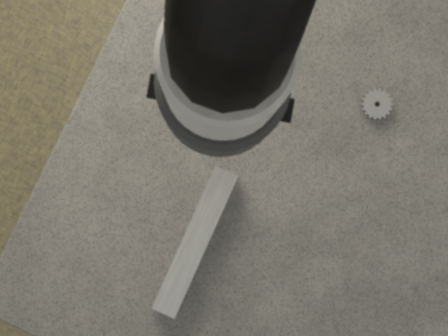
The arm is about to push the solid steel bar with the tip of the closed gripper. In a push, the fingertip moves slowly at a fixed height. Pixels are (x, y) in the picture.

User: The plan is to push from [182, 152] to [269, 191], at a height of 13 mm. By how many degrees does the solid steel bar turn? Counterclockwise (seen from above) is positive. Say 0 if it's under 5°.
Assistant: -29
